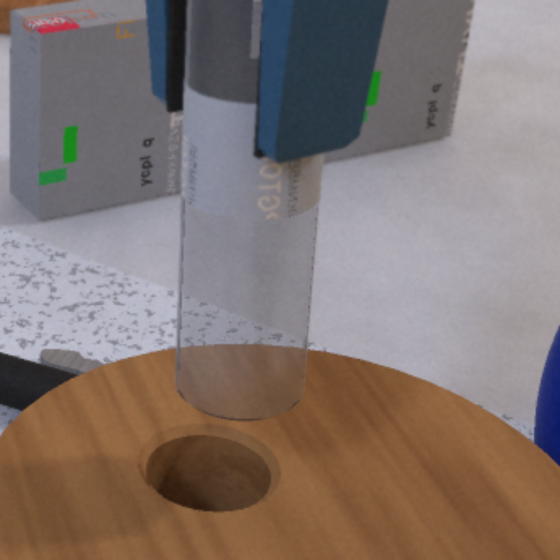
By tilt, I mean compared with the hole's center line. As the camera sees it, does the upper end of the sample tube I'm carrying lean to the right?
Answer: No
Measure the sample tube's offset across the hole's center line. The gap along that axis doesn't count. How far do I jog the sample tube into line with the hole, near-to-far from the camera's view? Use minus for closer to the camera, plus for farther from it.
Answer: +2.4 mm
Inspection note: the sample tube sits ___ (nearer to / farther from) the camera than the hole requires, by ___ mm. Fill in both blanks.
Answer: Nearer to, 2.4 mm
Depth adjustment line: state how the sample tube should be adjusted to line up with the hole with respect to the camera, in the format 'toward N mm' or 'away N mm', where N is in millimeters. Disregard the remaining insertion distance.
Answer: away 2.4 mm
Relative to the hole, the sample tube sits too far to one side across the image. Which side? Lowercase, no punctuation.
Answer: right
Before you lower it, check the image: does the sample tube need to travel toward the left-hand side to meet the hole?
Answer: Yes
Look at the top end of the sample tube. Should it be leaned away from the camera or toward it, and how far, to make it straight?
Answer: Toward the camera, 3 degrees
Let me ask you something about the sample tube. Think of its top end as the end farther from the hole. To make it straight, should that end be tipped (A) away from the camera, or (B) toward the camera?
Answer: B
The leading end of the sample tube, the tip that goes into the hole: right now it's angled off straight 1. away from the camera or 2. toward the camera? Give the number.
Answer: 2
